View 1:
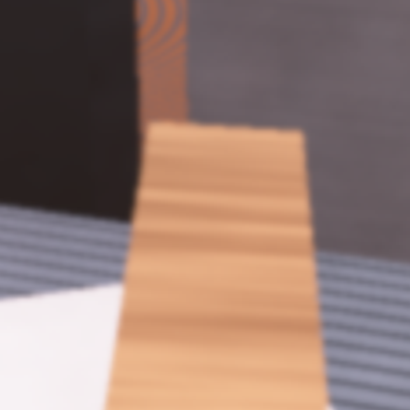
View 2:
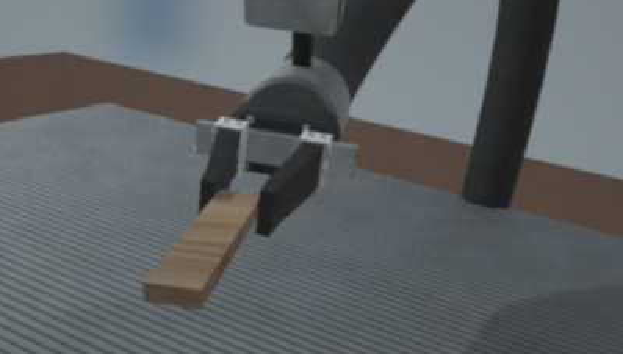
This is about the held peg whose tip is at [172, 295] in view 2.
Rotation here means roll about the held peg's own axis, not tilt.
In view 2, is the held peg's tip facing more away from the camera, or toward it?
toward

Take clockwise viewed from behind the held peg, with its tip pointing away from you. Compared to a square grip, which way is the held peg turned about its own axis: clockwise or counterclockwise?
clockwise
